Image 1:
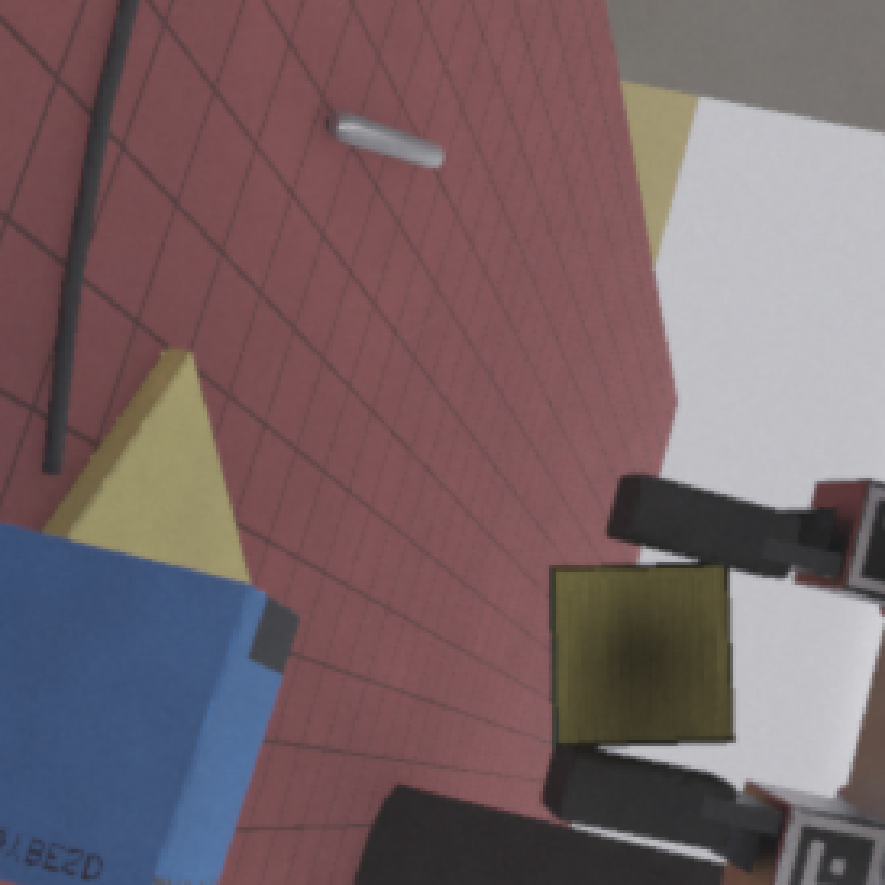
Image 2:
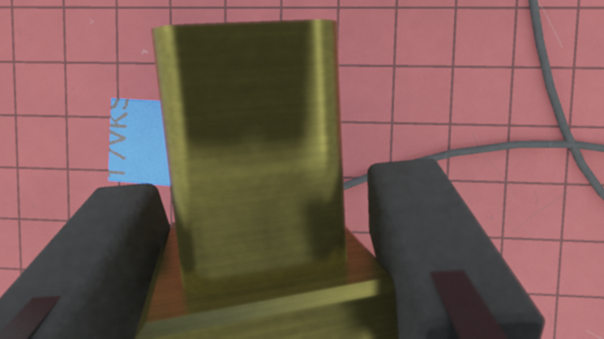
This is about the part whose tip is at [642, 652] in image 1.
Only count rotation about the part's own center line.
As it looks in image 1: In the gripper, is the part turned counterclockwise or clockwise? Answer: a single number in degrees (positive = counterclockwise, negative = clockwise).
+15

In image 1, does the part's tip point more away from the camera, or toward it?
toward
